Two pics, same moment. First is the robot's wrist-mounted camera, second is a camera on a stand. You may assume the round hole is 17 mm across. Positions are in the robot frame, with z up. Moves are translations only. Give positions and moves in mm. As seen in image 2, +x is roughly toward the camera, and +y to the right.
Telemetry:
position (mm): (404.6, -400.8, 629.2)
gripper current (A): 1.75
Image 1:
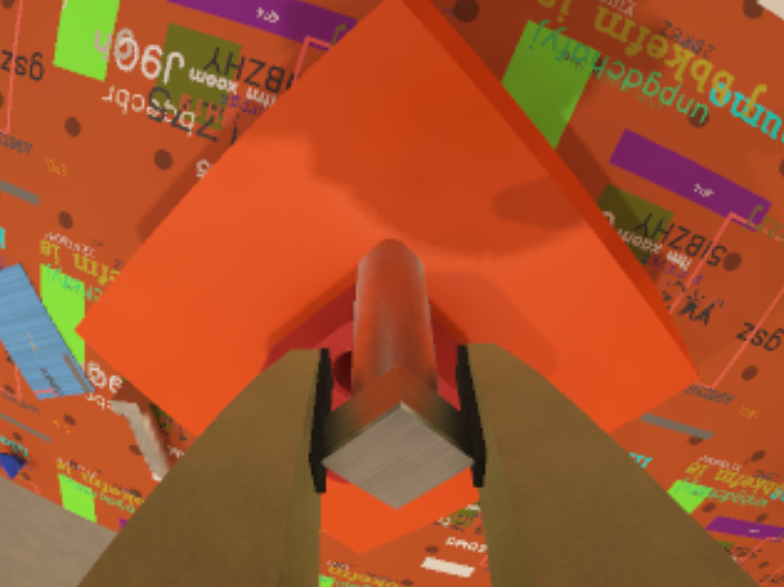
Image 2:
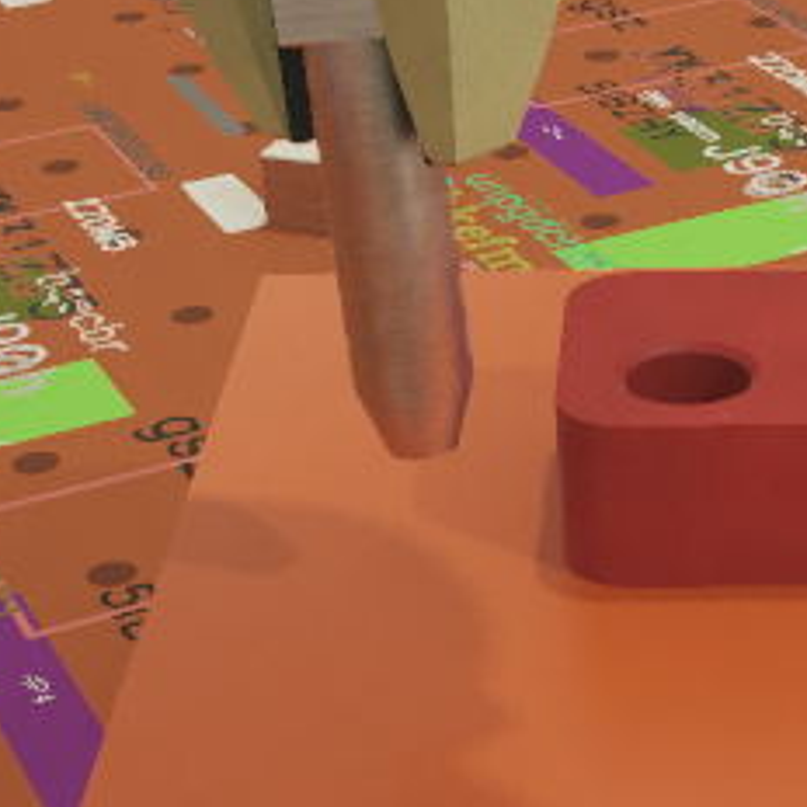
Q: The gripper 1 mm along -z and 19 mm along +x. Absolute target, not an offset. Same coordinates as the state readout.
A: (423.6, -400.8, 628.2)
